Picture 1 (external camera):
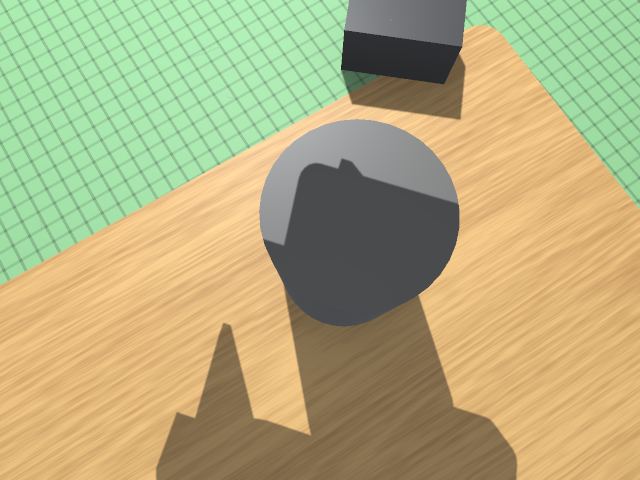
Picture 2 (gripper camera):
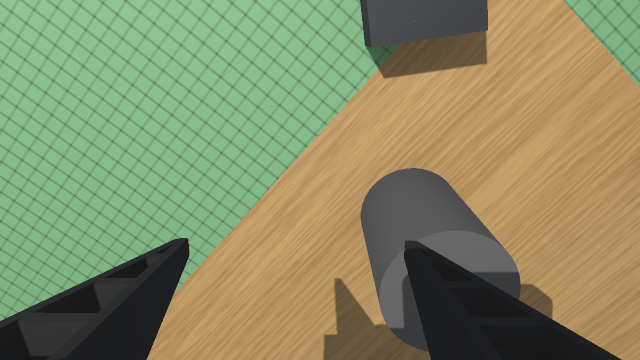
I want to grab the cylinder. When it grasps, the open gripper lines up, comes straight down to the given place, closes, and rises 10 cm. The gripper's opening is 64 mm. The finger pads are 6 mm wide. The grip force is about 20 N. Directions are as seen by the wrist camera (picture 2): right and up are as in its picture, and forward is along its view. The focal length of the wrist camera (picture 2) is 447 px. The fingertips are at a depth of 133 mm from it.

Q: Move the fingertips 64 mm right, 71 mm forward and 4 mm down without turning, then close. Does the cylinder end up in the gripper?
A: No

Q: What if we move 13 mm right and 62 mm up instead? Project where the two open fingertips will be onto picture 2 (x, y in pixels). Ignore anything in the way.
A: [231, 36] and [446, 39]

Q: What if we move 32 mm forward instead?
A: [214, 233] and [388, 235]

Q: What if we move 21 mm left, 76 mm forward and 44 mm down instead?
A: [190, 317] and [327, 318]

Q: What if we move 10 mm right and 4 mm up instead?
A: [223, 232] and [438, 234]
